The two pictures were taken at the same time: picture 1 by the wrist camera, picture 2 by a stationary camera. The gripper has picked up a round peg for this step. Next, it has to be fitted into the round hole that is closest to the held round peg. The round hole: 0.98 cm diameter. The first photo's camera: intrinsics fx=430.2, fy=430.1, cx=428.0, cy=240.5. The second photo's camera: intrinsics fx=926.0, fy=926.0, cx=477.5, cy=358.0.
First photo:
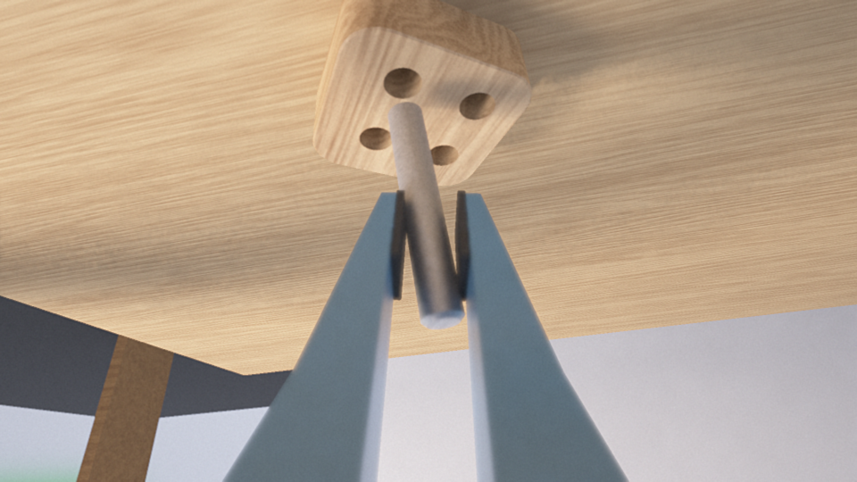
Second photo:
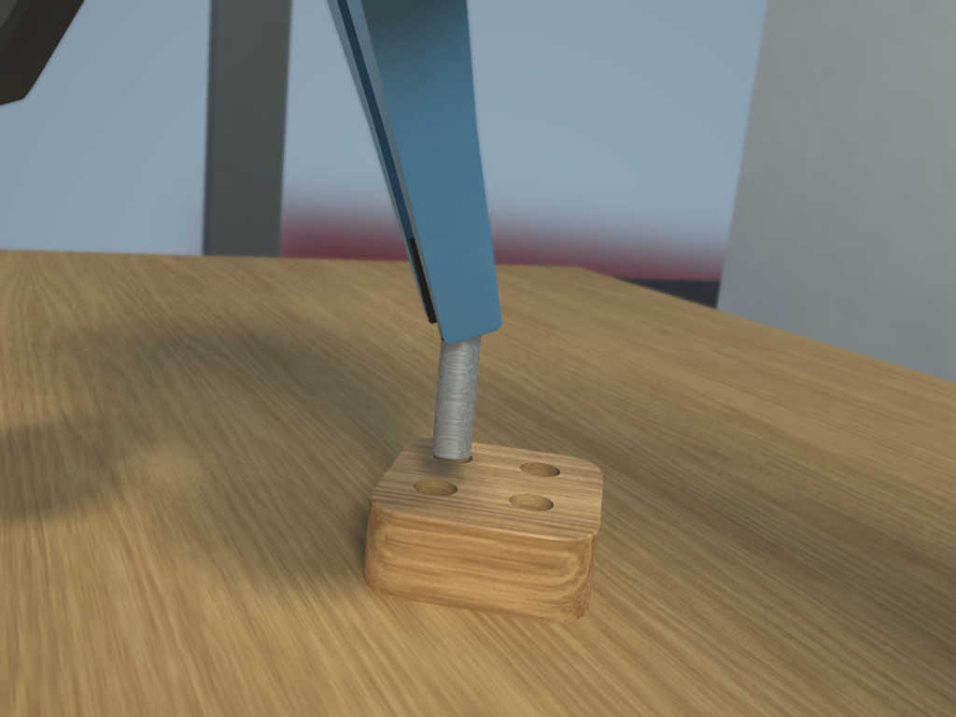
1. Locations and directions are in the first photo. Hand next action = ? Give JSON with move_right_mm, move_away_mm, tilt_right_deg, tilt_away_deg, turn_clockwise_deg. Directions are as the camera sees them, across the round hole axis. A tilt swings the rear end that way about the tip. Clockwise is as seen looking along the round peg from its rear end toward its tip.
{"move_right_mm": -0.1, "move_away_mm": -2.8, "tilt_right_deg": -6, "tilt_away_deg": -1, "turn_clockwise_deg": 0}
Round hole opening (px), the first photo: (402, 83)
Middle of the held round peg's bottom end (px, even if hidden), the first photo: (404, 112)
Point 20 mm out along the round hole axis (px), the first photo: (405, 144)
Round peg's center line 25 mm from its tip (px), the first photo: (419, 194)
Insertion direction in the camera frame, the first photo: [-0.06, -0.88, 0.48]
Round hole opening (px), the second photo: (435, 487)
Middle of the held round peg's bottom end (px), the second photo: (450, 458)
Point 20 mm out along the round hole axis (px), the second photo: (444, 401)
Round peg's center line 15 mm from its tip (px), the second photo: (456, 392)
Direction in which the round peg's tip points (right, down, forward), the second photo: [-0.09, 0.99, 0.13]
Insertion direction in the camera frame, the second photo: [-0.10, 0.97, 0.23]
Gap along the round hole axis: 6.8 mm
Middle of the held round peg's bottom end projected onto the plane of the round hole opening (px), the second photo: (447, 487)
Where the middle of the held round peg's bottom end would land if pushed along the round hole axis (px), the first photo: (403, 92)
